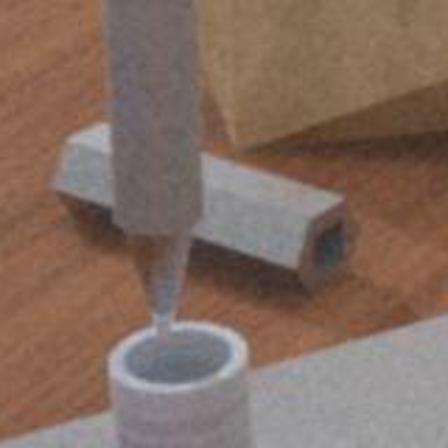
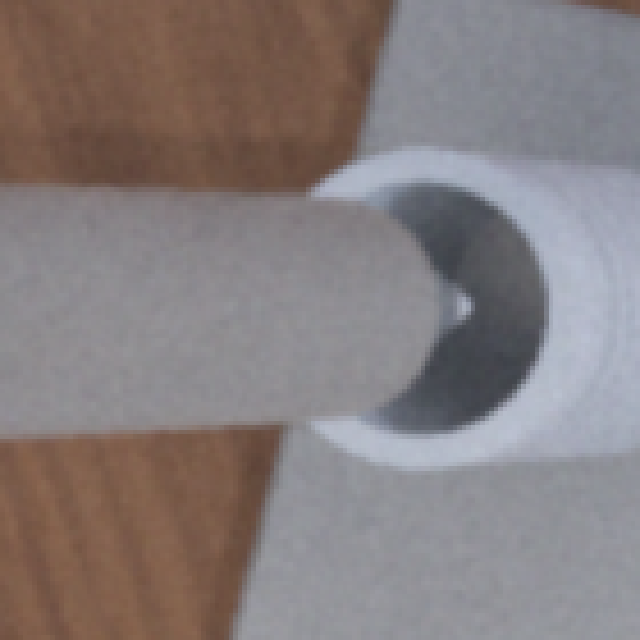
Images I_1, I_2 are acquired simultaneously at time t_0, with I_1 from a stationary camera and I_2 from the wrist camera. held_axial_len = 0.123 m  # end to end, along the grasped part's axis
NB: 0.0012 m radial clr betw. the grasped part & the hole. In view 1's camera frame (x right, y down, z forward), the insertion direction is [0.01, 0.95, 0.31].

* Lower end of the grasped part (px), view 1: (164, 338)
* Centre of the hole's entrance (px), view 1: (178, 356)
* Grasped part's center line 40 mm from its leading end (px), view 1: (151, 29)
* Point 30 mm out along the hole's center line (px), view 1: (161, 125)
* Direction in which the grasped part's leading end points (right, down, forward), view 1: [-0.03, 0.94, 0.34]
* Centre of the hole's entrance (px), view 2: (418, 308)
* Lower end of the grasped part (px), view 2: (460, 306)
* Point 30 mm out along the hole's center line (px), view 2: (190, 307)
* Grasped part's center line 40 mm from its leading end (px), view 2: (110, 310)
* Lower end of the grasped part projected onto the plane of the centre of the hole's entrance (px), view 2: (470, 306)
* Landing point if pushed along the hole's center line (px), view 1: (164, 349)
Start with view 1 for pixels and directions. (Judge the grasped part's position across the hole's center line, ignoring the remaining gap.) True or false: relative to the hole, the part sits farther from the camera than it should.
True
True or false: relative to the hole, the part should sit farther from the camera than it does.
False
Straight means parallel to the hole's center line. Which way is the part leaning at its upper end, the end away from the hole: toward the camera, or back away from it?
Toward the camera
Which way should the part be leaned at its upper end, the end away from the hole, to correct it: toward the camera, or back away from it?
Back away from it
